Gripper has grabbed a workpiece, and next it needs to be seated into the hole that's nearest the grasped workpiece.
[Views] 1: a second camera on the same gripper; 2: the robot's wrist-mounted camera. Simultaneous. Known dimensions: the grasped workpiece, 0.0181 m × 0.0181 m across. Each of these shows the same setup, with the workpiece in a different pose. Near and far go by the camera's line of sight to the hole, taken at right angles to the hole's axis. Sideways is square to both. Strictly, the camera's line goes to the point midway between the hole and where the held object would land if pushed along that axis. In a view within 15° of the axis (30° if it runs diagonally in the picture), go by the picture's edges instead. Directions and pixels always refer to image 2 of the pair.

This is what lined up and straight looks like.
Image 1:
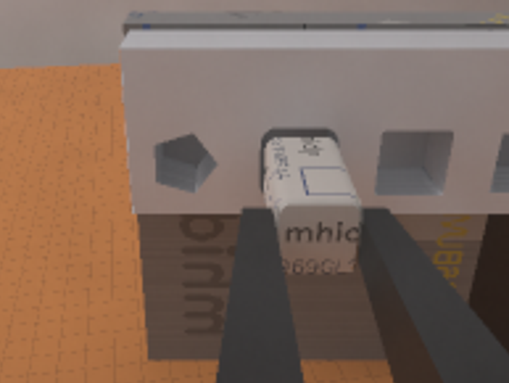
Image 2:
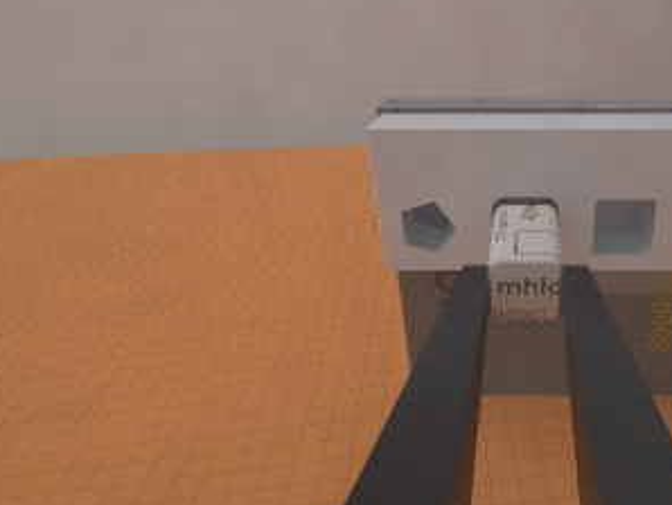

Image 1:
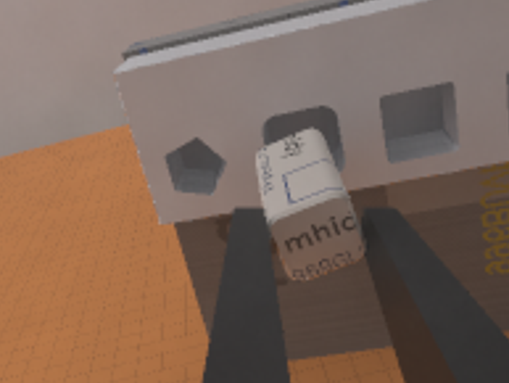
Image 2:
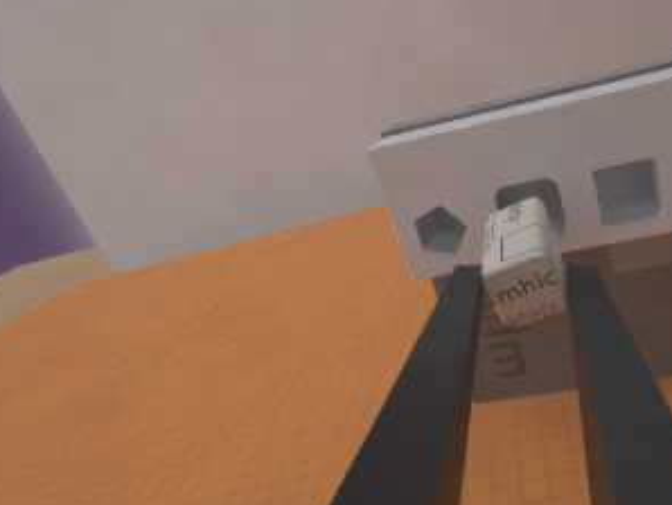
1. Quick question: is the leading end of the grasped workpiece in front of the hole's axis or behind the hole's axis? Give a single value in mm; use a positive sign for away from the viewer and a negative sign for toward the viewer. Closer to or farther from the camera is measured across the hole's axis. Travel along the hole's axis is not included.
3
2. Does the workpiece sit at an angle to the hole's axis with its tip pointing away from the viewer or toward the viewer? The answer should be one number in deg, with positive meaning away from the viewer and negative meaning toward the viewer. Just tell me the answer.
-2
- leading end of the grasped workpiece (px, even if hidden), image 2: [523, 230]

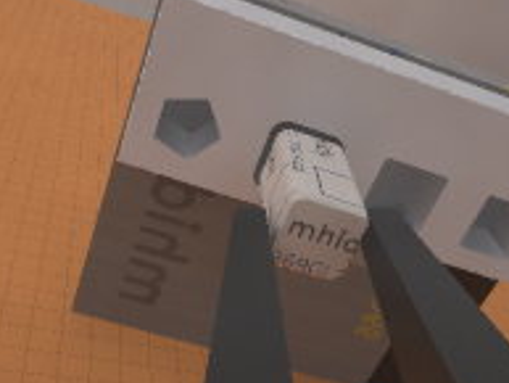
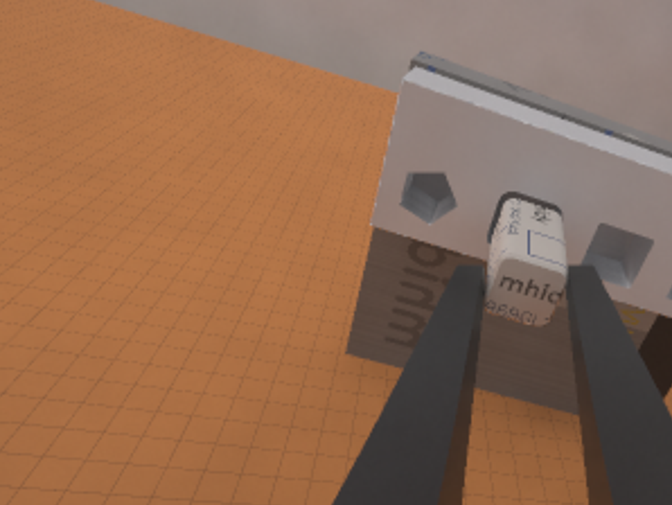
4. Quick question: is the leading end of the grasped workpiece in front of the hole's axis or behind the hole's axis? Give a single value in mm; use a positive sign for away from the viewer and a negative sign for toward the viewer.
0
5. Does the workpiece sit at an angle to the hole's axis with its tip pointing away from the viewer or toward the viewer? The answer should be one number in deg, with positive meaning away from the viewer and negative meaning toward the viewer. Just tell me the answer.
0
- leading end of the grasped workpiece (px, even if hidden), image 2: [526, 230]

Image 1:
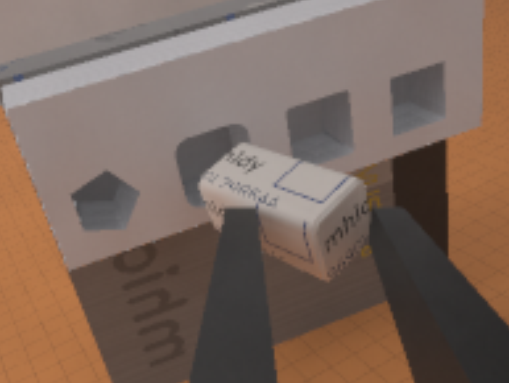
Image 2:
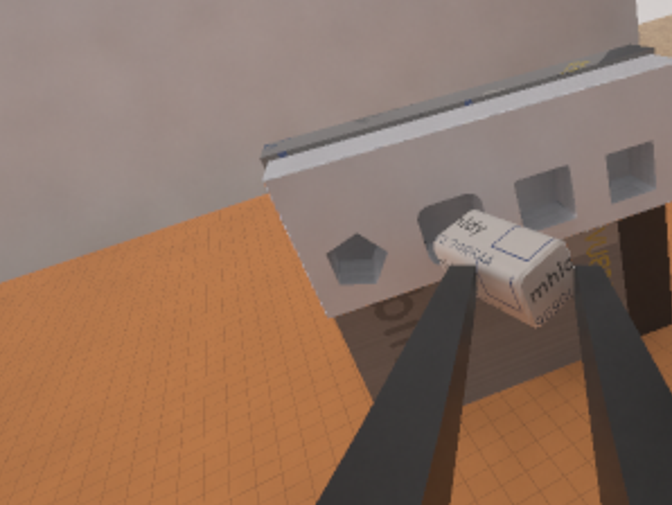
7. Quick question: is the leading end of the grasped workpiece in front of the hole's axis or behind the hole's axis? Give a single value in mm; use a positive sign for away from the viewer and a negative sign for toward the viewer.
2
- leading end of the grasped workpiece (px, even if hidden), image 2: [463, 247]
